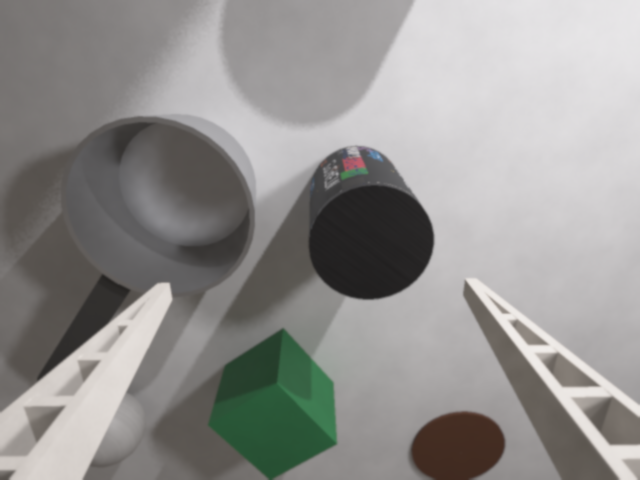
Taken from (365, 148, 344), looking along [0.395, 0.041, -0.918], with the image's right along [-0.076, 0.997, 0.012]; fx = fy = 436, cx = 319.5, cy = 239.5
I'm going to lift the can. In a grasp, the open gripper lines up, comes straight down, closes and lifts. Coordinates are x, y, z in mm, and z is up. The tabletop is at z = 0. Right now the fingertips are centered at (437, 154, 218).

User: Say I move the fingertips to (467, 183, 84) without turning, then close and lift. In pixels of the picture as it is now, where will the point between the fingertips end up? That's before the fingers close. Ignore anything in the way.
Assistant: (358, 229)

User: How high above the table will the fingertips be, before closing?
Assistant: 84 mm

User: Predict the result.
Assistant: It's held firmly, and lifts cleanly.
